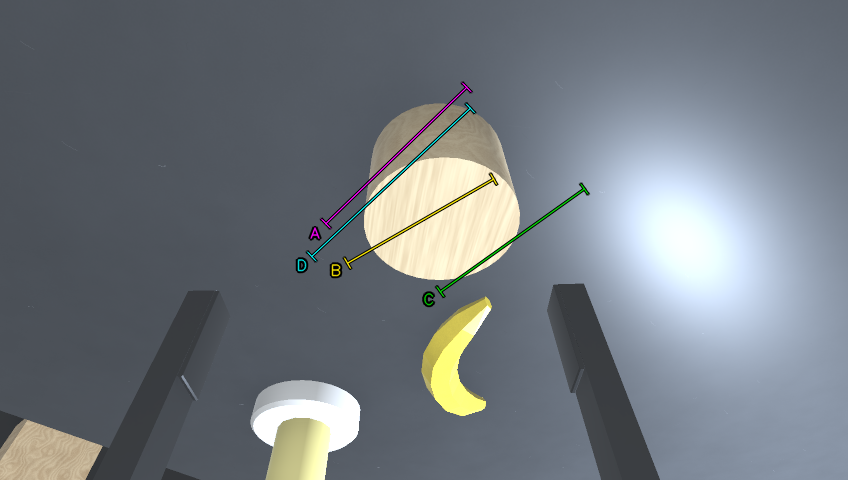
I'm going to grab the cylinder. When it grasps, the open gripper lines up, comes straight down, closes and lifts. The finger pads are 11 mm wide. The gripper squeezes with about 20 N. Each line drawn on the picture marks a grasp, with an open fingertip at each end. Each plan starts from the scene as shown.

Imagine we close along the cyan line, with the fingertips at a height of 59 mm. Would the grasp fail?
Yes

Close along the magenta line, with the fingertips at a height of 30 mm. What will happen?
It slips out as the fingers close.
